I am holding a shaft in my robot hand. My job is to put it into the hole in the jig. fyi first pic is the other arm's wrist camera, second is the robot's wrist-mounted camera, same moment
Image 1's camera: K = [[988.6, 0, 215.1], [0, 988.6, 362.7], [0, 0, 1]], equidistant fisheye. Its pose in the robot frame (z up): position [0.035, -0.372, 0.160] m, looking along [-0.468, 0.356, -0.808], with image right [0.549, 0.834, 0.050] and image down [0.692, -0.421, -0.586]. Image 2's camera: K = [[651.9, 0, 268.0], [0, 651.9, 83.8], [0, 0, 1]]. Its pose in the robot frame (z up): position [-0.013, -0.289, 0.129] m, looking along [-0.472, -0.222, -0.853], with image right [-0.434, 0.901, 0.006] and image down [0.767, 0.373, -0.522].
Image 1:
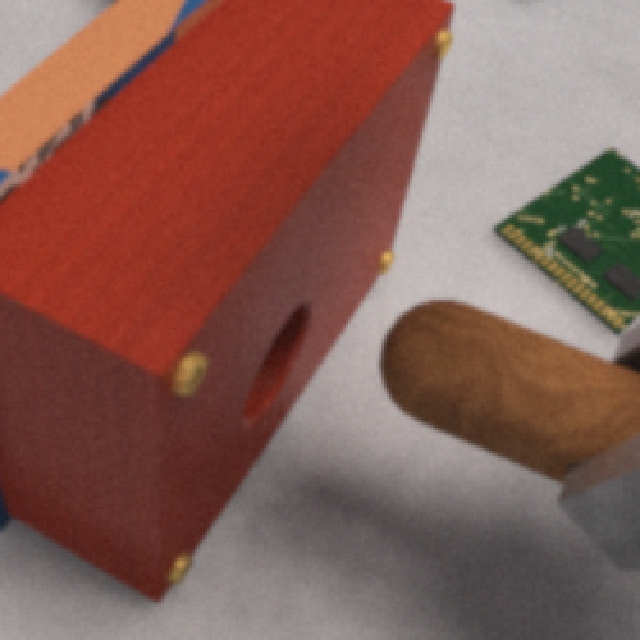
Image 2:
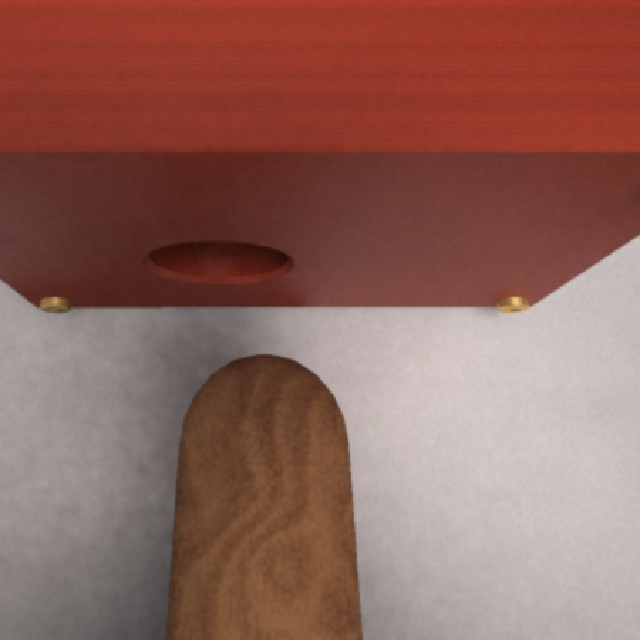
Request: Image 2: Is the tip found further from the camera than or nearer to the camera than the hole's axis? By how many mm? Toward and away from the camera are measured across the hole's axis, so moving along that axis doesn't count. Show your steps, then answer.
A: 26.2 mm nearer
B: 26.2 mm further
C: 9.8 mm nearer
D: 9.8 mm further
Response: Image 2: tip at [264, 358], hole at [218, 264]
Image 1: tip at [386, 339], hole at [278, 364]
Let g be the gap along the axis, d the offset away from image 2's camera, and s the offset to the right in image 2
s ≈ 6.4 mm
In image 2 it looks 11.2 mm out along the axis: 0.96 g + 0.27 d - 0.01 s = 11.2
In image 1 it looks -11.0 mm across the axis (down is positive): 0.6 d - 0.8 s = -11.0
Solving: g = 14.5 mm, d = -9.8 mm
So: C

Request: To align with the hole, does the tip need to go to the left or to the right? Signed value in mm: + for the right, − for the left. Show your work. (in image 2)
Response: Tip at [264, 358], hole at [218, 264]
Gap along the axis ≈ 14.5 mm
Pushed straight in, it lands at [264, 245]
Its miss has a component of 44.8 px to the right
Scale that way ≈ 6.97 px/mm
Offset = 44.8 / 6.97 = 6.4 mm
So: -6.4

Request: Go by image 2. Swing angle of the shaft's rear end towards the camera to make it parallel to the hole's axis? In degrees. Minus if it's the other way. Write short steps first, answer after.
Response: If it were straight, the shaft would be seen about 81° from end-on
It's seen about 75° from end-on
Its rear end leans 81 - 75 = 6° nearer to the camera, so its tip points further from the camera
So: -6
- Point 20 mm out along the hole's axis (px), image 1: [388, 419]
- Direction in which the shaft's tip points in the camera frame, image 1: [-0.86, -0.38, 0.35]
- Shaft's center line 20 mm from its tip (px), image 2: [264, 554]
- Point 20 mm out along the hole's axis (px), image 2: [213, 414]
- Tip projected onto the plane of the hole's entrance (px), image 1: [304, 299]
